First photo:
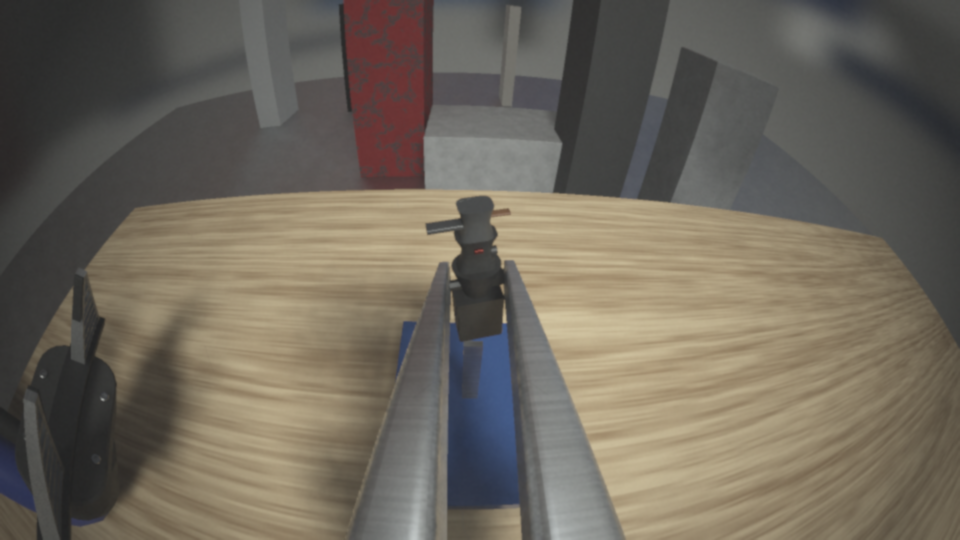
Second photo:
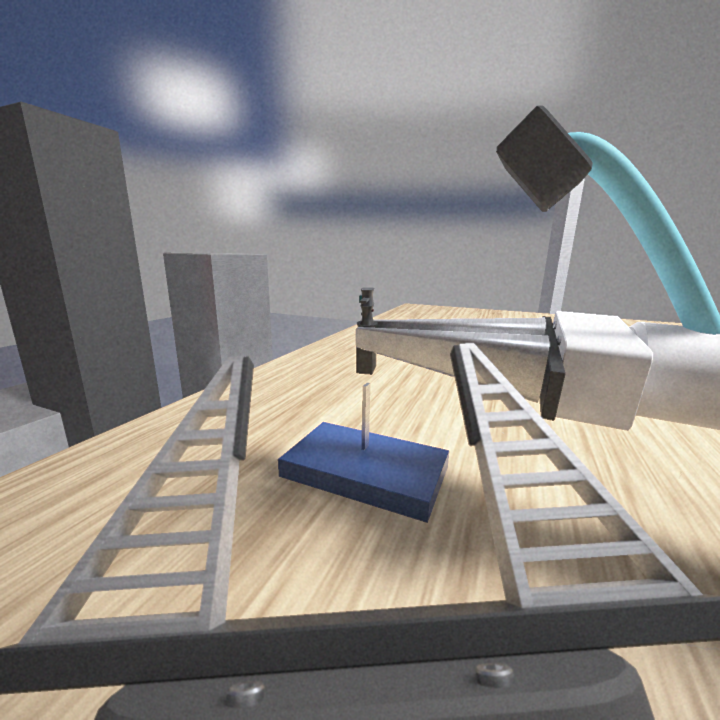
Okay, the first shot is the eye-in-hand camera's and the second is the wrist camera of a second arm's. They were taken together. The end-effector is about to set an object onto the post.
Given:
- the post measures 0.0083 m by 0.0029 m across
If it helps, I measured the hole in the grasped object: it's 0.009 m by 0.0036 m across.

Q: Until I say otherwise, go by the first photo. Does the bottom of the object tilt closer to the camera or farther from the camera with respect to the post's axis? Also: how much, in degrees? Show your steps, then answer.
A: If it were straight, the object would be seen about 37° from end-on
It's seen about 36° from end-on
Its top leans 37 - 36 = 1° closer to the camera, so its bottom points farther from the camera
Answer: 1° farther
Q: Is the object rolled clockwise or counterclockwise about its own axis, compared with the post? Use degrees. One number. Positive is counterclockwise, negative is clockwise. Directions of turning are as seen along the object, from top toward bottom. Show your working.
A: Across its bottom, its midline runs from [457, 330] to [498, 322]
Matched to the post, that would run from [456, 327] to [499, 326]
So it's rolled about 11° counterclockwise
Answer: 11
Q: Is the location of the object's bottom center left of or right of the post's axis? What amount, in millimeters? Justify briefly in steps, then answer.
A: Bottom at [478, 326], post at [473, 343]
Gap along the axis ≈ 10.6 mm
Pushed straight on, it lands at [476, 341]
Its miss has a component of 3.4 px right
Scale that way ≈ 2.36 px/mm
Offset = 3.4 / 2.36 = 1.4 mm
Answer: 1.4 mm right
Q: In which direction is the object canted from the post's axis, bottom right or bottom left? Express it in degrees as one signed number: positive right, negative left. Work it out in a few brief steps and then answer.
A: Bottom at [478, 326]
50 mm back along its center line: [475, 228]
If it were straight, that would be at [486, 226]
The difference has a component of 10.6 px left
At about 3.32 px/mm, that's 10.6 / 3.32 = 3.2 mm
Its top leans asin(3.2 / 50) = 4° that way, so its bottom points right
Answer: 4
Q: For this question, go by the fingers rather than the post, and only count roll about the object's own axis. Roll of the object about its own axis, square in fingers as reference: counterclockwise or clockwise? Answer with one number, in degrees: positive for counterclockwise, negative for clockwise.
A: 11
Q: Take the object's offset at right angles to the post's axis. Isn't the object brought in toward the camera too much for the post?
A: No
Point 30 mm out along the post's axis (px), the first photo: [476, 296]
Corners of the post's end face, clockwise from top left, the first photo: [463, 340], [483, 340], [483, 346], [463, 346]
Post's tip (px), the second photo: [366, 384]
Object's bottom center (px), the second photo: [366, 369]
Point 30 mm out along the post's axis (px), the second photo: [367, 344]
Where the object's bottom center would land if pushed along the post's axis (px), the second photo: [366, 383]
